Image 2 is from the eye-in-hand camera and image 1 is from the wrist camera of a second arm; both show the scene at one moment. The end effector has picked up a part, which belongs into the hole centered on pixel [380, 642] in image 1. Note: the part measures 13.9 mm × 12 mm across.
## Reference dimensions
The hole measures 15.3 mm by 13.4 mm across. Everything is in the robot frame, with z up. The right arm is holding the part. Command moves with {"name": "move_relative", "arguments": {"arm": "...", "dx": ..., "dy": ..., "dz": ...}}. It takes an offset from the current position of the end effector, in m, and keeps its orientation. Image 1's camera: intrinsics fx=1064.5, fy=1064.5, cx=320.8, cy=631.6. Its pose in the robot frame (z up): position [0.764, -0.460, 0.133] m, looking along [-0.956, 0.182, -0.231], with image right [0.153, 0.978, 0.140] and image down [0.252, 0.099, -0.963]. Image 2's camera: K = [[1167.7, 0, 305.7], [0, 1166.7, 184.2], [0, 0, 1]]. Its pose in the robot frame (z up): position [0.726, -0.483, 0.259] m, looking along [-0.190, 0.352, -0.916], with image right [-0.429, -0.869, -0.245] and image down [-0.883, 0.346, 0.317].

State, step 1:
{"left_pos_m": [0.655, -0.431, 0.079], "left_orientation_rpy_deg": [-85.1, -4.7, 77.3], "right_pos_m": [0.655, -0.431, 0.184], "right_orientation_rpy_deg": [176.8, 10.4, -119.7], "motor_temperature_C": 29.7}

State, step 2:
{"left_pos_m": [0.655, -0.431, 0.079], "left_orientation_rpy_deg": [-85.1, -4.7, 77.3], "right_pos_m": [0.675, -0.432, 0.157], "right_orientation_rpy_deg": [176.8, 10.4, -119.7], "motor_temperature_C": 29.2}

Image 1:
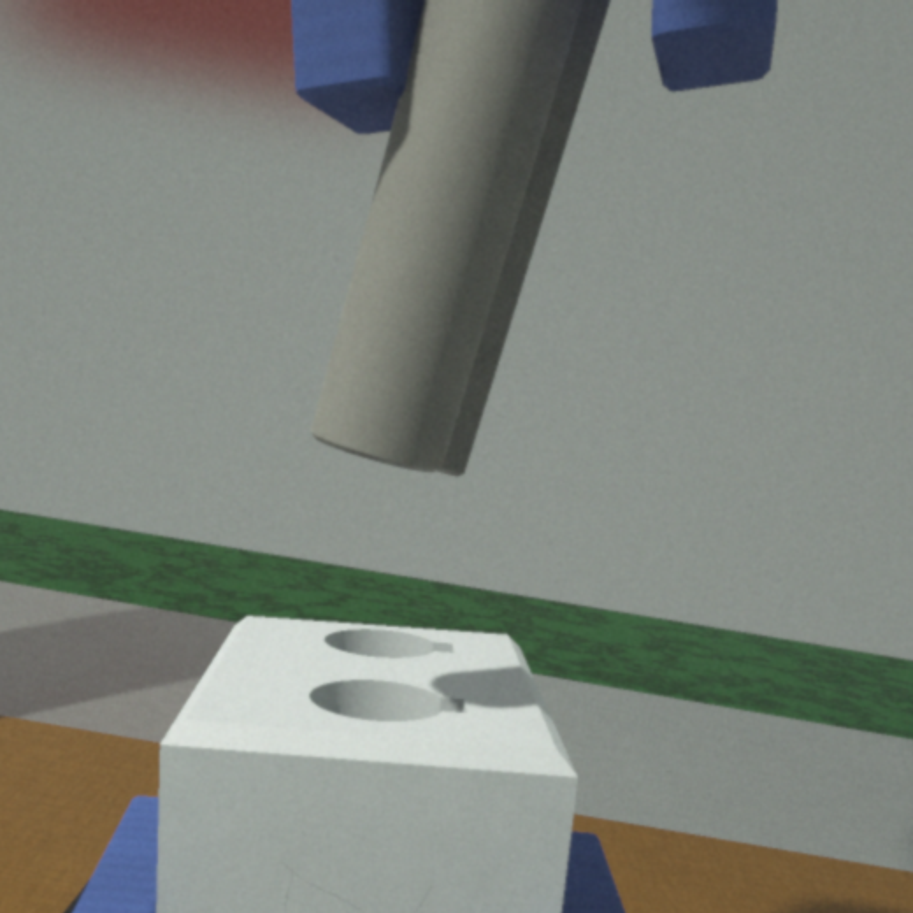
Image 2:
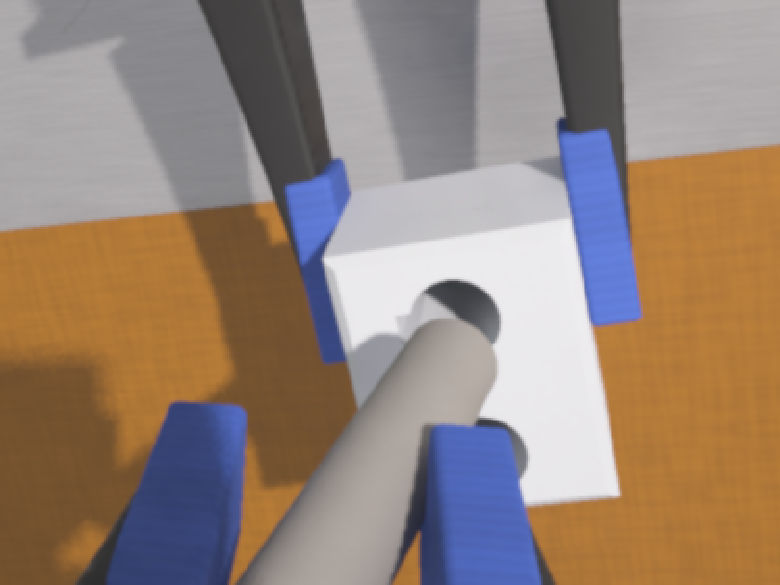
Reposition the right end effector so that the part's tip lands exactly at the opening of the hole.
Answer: {"name": "move_relative", "arguments": {"arm": "right", "dx": -0.026, "dy": 0.010, "dz": -0.023}}
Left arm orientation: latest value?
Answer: [-85.1, -4.7, 77.3]
